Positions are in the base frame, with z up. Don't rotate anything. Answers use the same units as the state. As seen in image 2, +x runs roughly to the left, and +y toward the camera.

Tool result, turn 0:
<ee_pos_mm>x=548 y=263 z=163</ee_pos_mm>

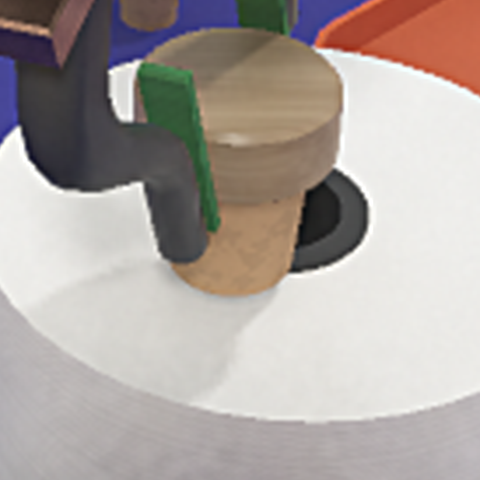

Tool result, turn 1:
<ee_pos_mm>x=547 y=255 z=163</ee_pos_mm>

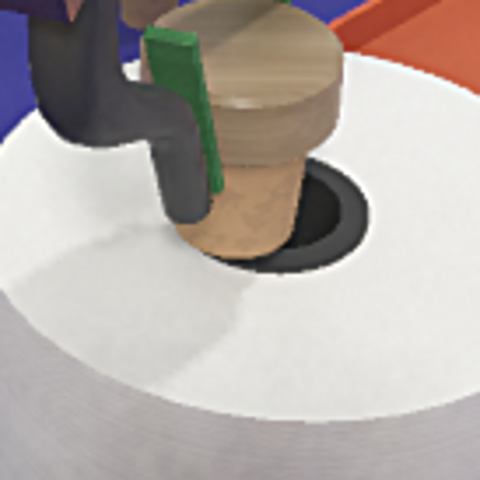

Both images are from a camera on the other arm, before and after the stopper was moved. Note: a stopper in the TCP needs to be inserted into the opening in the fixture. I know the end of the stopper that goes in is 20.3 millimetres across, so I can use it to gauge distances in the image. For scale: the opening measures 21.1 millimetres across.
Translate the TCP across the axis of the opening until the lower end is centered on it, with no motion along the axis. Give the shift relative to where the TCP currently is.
x=-6 y=-6 z=0
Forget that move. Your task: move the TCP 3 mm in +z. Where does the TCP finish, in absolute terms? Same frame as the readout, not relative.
x=547 y=255 z=166
